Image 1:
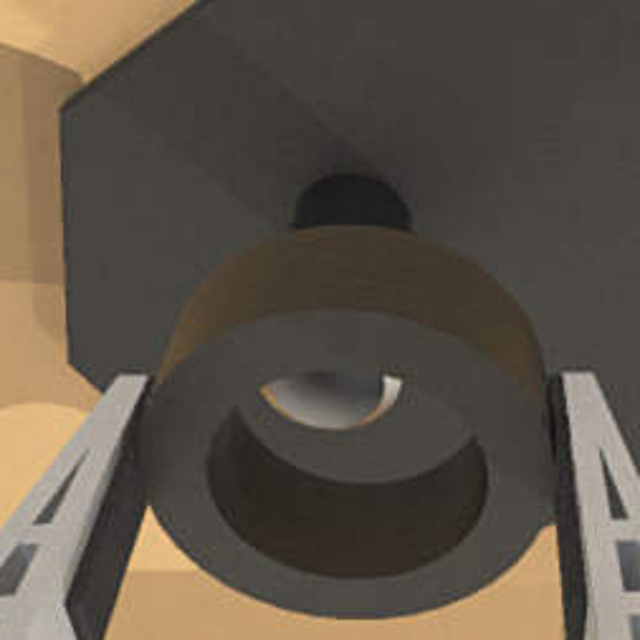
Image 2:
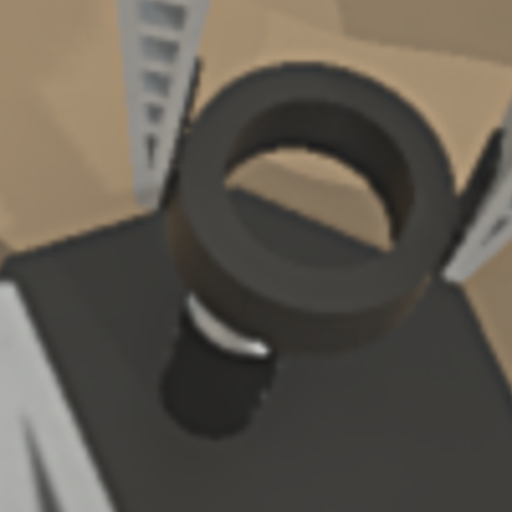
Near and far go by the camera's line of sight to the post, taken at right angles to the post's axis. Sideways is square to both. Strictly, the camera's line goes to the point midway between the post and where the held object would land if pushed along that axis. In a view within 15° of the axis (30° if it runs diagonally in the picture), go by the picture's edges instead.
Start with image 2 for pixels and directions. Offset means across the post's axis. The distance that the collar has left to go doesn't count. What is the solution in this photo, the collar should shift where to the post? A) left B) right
A

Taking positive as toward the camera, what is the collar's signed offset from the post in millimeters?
-8.1 mm

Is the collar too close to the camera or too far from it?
Too far
